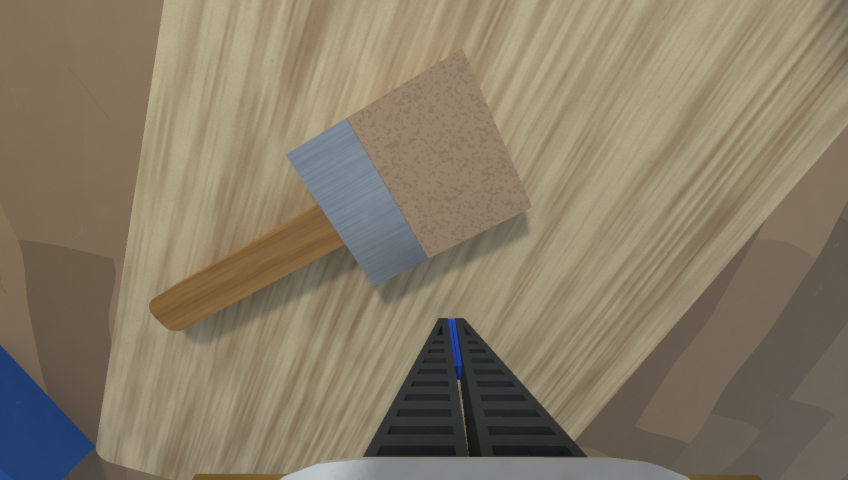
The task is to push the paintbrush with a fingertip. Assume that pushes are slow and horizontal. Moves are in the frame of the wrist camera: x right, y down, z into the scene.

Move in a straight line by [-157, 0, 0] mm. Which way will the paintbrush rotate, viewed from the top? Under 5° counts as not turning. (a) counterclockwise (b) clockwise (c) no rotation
c
